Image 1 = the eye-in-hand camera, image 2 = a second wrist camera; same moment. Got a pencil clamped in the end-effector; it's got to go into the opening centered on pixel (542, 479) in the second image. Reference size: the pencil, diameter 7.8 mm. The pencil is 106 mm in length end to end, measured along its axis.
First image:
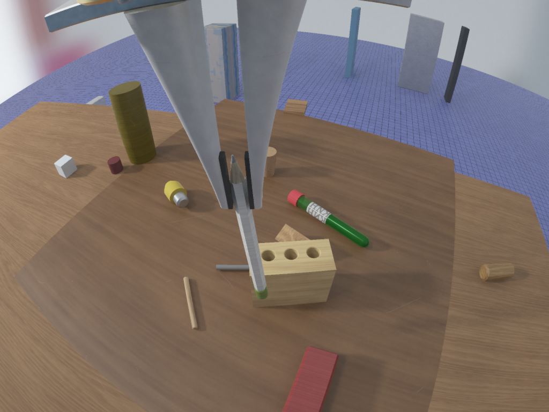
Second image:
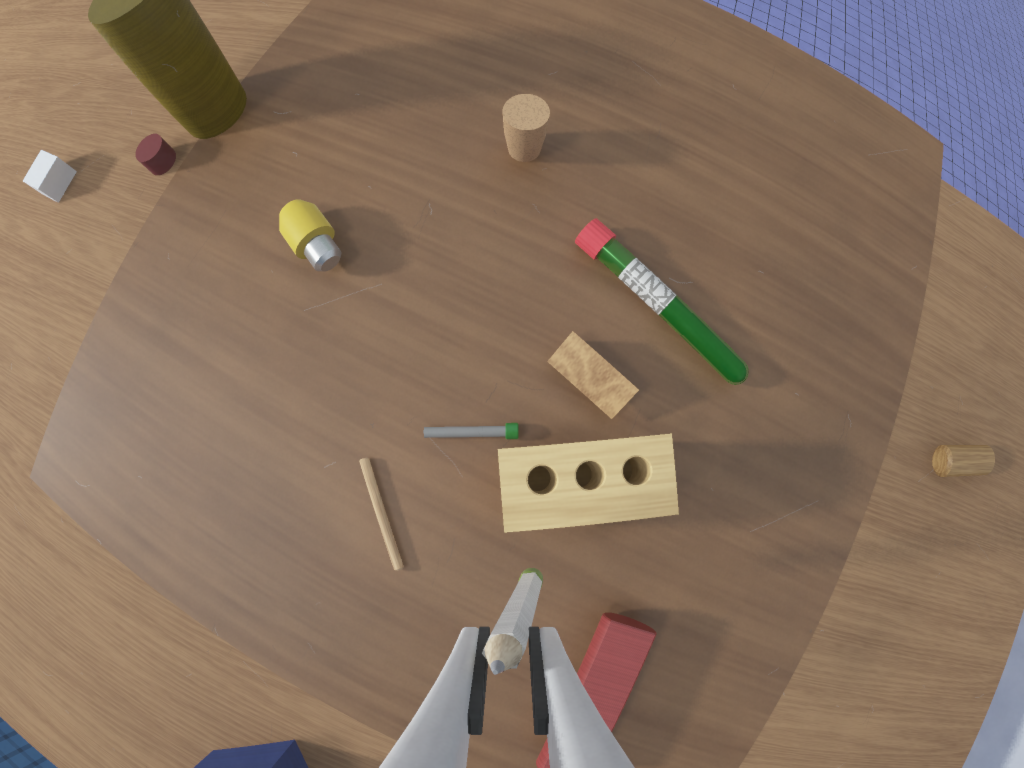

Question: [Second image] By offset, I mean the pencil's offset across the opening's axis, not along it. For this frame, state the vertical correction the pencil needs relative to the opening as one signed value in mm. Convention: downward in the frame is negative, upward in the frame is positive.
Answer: +34.0 mm
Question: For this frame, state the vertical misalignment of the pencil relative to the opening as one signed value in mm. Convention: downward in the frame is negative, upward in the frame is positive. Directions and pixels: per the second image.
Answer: -34.0 mm
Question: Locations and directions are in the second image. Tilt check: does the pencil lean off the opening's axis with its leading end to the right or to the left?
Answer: Right
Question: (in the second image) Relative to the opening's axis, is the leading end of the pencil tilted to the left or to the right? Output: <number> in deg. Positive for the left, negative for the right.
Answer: -5.5
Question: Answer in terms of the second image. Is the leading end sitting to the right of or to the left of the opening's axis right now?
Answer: Left
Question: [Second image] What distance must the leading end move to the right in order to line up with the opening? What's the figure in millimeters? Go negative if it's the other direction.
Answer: +3.6
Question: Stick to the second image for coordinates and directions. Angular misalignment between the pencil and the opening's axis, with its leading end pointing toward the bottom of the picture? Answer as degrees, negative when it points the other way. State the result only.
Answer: +3.1
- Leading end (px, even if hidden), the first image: (262, 295)
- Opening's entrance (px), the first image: (268, 255)
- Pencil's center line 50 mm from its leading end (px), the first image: (251, 245)
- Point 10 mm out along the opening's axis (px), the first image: (268, 246)
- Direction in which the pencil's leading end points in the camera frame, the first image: [0.09, 0.75, 0.66]
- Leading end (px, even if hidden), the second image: (531, 578)
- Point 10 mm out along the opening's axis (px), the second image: (544, 480)
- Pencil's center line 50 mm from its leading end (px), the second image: (521, 606)
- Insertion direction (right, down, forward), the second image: [-0.01, 0.15, 0.99]
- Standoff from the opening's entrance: 1.5 mm
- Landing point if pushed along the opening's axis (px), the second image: (531, 577)
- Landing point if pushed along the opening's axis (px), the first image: (262, 296)
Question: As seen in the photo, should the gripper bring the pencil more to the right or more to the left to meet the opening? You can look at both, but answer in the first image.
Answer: It should bring it more to the right.
